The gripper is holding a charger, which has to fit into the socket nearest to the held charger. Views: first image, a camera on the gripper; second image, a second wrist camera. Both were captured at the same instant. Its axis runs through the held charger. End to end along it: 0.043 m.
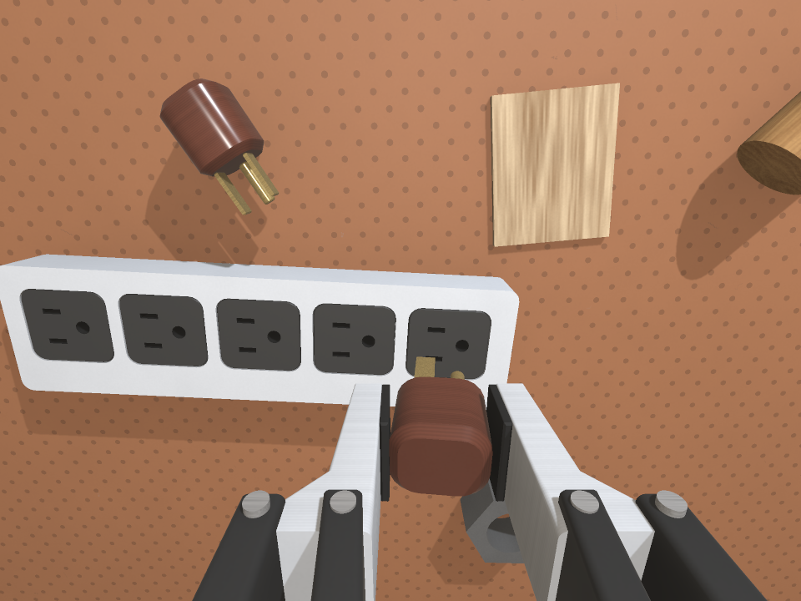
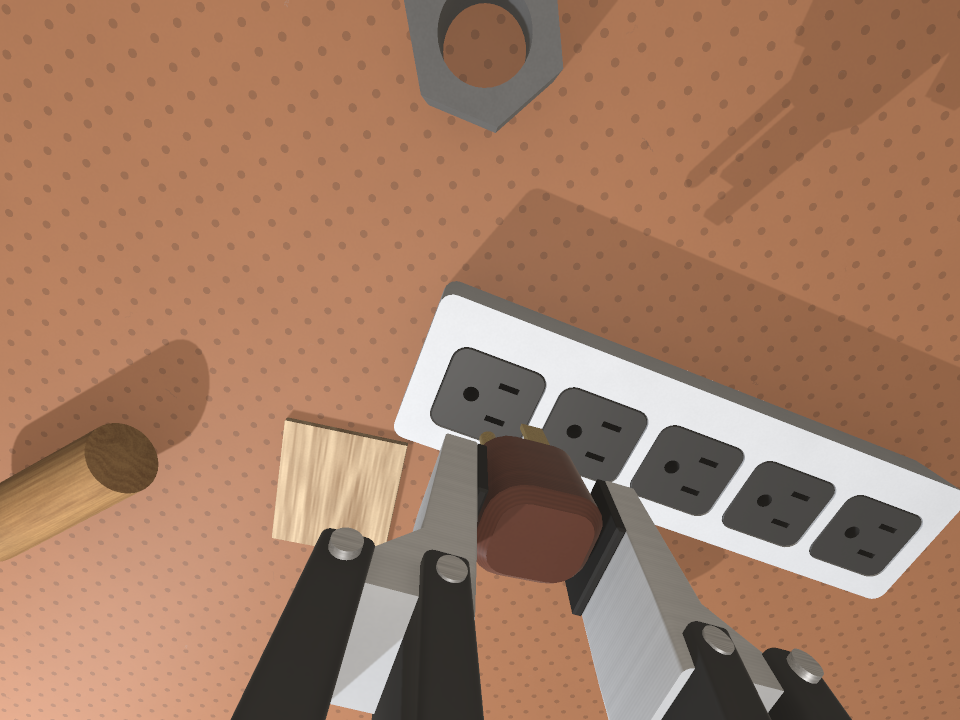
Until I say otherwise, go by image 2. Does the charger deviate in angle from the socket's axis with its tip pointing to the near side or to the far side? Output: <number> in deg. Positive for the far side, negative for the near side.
1
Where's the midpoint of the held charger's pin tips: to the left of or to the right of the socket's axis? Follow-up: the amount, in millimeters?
Right, 5 mm
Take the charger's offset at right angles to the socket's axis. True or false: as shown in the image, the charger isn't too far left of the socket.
True
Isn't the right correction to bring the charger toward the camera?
Yes
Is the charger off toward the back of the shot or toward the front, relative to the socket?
Toward the back
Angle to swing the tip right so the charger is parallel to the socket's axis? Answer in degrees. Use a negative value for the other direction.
7
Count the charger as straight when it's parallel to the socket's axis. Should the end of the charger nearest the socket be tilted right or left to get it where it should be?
right
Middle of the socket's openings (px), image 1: (447,345)
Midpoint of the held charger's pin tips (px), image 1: (440,375)
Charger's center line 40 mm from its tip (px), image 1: (439,459)
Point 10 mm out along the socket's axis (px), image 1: (450,356)
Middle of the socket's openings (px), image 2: (487,400)
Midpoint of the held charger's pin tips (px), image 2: (506,442)
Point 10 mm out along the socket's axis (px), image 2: (487,413)
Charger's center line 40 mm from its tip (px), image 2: (537,535)
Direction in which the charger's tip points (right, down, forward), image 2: [-0.11, -0.33, 0.94]
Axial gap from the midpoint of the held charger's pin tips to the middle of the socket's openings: 25 mm
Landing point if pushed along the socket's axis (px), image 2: (502,404)
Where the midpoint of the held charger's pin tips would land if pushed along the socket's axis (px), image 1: (434,345)
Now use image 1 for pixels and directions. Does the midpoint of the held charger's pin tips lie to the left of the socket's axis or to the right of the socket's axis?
Left
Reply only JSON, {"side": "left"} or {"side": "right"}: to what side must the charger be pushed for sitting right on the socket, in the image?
{"side": "right"}
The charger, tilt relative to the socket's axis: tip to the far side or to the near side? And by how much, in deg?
Near side, 2 deg
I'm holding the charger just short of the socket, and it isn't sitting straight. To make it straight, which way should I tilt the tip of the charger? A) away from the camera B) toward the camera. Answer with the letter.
A
